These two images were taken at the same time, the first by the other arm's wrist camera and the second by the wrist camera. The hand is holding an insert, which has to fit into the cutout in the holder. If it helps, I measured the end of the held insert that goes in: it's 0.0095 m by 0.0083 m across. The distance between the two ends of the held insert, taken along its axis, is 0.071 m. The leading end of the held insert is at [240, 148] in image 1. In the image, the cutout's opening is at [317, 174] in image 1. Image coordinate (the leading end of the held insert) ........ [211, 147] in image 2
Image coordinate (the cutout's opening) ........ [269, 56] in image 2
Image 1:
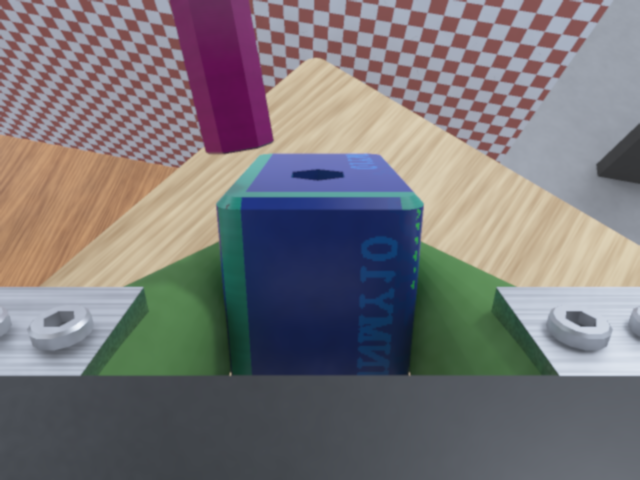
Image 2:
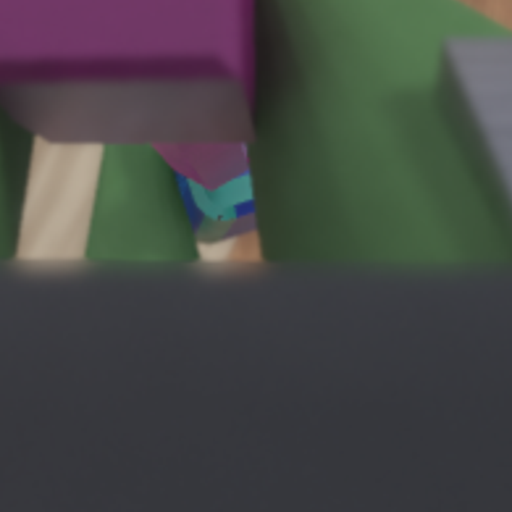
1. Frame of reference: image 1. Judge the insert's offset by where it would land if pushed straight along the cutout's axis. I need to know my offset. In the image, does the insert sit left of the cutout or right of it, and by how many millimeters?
Left of it, 11.4 mm
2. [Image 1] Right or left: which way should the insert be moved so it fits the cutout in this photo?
right
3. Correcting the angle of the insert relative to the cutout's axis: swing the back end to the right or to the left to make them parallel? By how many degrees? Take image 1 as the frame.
Right, 8 degrees
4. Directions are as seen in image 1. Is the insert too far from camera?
No
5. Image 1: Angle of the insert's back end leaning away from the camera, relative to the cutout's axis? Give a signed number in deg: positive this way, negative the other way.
1
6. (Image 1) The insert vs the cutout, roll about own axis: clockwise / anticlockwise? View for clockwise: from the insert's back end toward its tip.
Clockwise
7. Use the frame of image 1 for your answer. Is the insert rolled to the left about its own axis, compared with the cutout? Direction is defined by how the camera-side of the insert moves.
Yes
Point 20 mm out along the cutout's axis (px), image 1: [317, 39]
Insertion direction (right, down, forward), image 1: [0.00, 0.94, 0.34]
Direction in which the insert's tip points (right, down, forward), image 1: [0.15, 0.93, 0.33]
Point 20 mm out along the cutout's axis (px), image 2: [291, 5]
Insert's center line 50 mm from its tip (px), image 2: [154, 43]
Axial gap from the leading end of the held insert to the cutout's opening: 5.3 mm
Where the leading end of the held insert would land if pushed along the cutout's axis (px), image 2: [208, 156]
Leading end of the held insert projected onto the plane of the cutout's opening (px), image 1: [243, 186]
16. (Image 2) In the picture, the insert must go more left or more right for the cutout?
More right
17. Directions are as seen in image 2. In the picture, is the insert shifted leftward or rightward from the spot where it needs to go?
It's shifted leftward.
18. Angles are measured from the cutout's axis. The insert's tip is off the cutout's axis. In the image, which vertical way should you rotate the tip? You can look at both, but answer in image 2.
Down
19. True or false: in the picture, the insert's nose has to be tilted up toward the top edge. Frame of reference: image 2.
False
